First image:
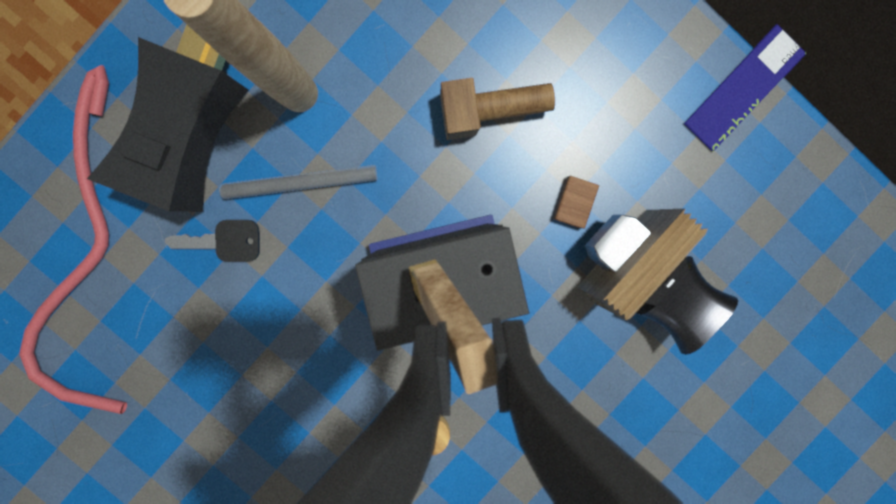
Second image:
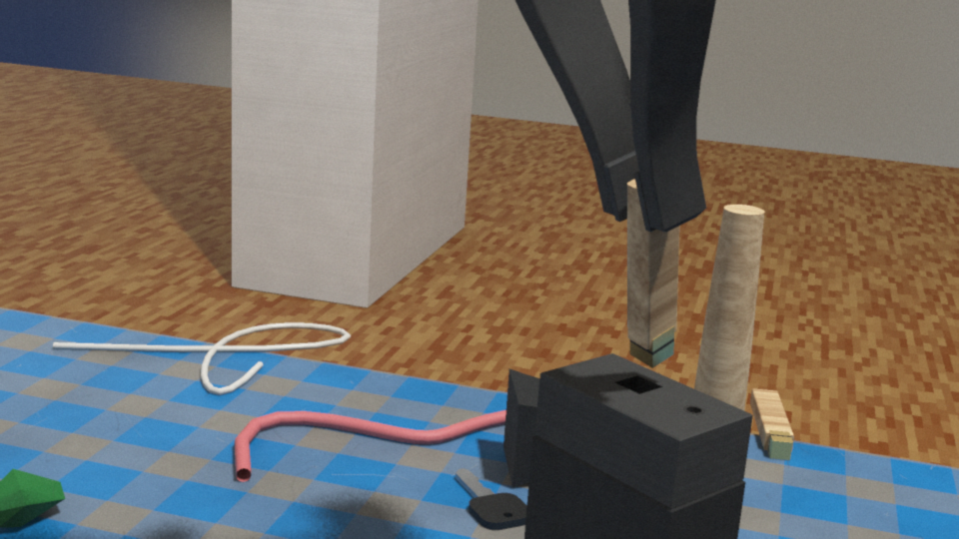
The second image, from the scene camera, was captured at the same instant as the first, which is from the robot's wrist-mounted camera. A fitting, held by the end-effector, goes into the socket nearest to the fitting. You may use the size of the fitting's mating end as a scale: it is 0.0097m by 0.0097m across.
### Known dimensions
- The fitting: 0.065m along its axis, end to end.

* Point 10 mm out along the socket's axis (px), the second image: [641, 355]

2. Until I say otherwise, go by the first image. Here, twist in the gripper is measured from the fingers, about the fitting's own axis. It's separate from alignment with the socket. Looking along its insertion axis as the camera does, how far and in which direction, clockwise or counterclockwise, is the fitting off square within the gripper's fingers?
It's 8° counterclockwise off square in the fingers.
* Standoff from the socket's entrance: 9.3 mm
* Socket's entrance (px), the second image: [638, 384]
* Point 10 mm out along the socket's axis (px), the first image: [426, 287]
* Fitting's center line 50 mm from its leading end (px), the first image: [462, 339]
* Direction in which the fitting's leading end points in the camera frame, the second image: [0.07, 0.81, 0.58]
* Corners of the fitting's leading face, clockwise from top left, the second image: [631, 355], [651, 342], [672, 355], [652, 368]
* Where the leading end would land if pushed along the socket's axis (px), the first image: [425, 272]

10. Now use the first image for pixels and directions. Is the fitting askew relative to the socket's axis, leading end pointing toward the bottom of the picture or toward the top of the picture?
Up
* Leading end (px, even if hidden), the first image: [424, 275]
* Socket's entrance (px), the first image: [427, 284]
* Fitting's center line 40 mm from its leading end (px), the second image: [653, 251]
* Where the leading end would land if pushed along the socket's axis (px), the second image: [648, 382]

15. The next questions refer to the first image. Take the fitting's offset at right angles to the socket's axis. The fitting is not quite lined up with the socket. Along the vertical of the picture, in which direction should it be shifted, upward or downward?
Downward

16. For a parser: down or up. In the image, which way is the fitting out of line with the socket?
up
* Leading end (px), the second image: [651, 355]

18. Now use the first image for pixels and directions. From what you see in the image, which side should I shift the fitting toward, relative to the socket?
The right

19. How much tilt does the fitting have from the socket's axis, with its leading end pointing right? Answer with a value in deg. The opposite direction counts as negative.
-13
